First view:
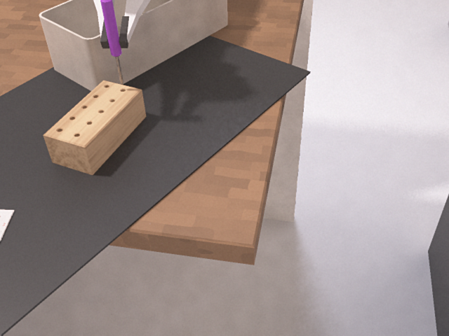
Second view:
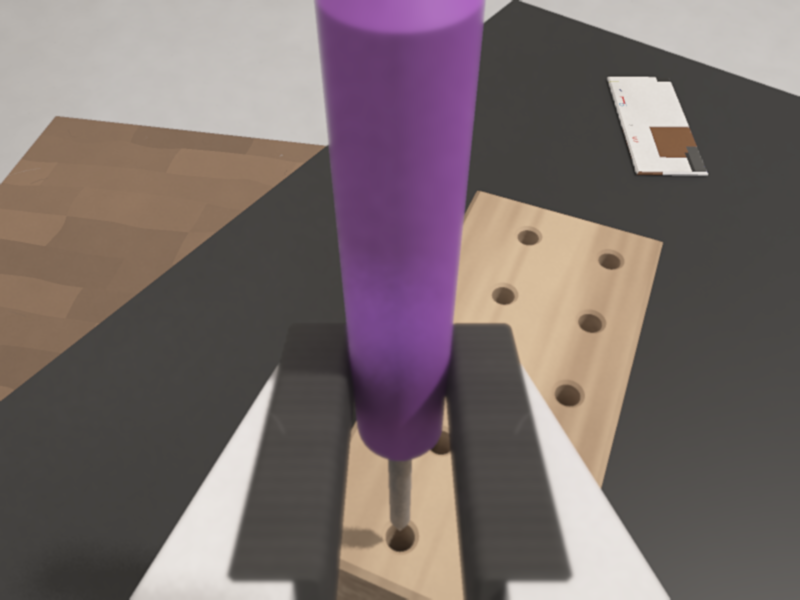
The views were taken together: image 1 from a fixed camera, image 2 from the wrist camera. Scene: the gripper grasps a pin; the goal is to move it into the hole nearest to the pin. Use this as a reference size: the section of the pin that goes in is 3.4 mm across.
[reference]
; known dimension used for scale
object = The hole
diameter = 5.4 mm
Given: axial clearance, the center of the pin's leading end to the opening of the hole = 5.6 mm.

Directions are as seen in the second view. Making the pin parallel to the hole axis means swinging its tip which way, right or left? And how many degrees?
0.0°
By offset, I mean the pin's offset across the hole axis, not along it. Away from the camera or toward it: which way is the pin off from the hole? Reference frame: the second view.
toward
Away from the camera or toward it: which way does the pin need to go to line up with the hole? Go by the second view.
away
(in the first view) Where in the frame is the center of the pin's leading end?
(122, 84)
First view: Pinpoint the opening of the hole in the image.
(123, 89)
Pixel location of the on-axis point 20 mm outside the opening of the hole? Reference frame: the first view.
(120, 73)
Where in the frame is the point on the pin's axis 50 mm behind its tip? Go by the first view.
(114, 42)
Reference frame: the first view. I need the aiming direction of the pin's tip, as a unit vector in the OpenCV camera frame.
[0.03, 0.74, 0.67]
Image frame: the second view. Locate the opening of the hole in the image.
(400, 535)
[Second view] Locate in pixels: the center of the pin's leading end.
(399, 529)
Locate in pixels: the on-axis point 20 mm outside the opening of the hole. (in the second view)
(400, 489)
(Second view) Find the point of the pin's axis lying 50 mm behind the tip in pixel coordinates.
(399, 367)
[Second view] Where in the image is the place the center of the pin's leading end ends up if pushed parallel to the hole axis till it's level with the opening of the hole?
(399, 540)
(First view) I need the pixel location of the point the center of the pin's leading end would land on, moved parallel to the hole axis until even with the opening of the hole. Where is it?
(123, 89)
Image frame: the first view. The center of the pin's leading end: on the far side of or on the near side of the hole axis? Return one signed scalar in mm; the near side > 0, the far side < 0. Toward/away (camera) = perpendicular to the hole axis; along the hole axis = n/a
-1
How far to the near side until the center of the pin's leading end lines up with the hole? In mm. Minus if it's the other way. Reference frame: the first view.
1
